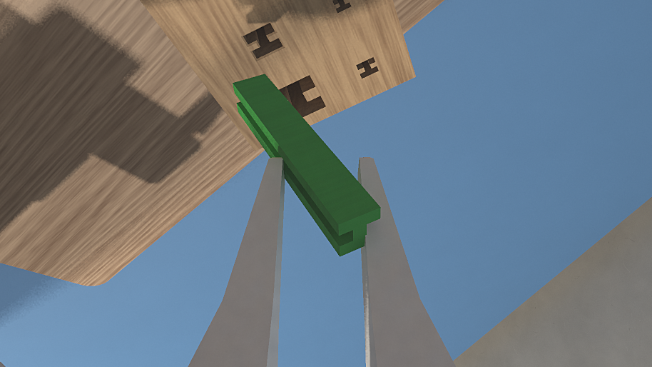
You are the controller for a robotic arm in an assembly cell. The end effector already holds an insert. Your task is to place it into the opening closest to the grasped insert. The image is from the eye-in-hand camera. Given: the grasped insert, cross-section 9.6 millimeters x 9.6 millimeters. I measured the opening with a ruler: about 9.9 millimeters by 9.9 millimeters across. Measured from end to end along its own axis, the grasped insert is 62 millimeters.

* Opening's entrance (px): [263, 42]
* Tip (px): [251, 93]
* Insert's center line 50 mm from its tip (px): [333, 198]
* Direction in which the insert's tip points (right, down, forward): [-0.46, -0.59, 0.66]
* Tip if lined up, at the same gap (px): [279, 100]
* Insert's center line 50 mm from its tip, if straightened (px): [282, 232]
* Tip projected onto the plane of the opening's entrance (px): [238, 34]
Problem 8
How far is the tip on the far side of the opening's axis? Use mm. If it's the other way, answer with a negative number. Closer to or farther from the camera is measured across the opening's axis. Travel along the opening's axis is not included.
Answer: -4.9
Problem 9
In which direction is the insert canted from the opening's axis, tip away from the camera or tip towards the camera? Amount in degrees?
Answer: Away, 6°
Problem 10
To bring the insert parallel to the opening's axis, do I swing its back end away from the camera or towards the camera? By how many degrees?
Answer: Away, 6°
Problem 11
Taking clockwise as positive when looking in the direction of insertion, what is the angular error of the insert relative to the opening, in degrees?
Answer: 21°
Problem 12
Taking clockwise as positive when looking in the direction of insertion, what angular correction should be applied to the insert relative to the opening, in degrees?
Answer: -21°
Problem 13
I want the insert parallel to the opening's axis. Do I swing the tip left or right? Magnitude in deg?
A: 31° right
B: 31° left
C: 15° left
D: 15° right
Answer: D
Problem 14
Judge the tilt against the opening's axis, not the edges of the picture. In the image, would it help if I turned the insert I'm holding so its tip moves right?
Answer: Yes
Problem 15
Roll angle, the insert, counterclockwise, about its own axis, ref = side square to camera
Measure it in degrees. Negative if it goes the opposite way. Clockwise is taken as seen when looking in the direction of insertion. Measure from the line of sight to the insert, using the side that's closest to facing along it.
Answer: -25
